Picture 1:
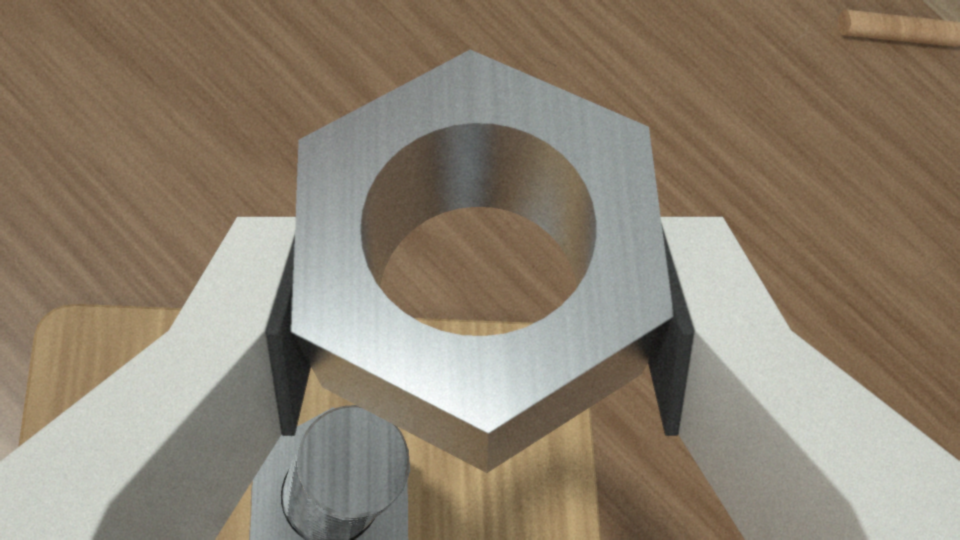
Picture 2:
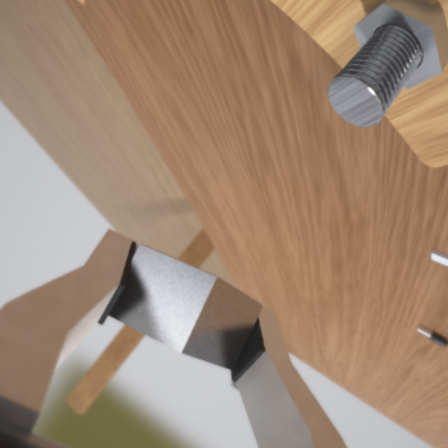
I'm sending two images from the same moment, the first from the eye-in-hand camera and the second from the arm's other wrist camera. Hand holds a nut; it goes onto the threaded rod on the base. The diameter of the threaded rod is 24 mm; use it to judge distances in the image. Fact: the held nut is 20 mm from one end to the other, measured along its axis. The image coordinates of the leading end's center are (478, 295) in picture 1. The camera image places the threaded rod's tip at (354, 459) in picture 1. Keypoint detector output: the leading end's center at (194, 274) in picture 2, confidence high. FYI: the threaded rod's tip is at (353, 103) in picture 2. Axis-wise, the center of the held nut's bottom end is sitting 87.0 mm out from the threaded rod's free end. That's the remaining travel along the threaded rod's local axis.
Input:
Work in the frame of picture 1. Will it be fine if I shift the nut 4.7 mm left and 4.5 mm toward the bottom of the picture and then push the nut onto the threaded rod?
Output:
Not yet. Swing the nut's rear end 14 degrees right, pivoting on its leading end. Then make that move, and slide it straight on.
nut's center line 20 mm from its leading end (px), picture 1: (478, 226)
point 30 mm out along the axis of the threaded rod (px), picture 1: (375, 427)
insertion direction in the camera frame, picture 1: [-0.24, 0.37, 0.90]
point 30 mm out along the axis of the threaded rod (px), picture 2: (314, 153)
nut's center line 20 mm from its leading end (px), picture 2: (165, 336)
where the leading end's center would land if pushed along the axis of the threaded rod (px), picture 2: (338, 98)
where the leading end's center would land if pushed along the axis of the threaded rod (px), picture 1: (378, 439)
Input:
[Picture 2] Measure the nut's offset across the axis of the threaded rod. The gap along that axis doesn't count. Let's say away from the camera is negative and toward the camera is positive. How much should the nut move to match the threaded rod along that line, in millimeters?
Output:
+3.1 mm
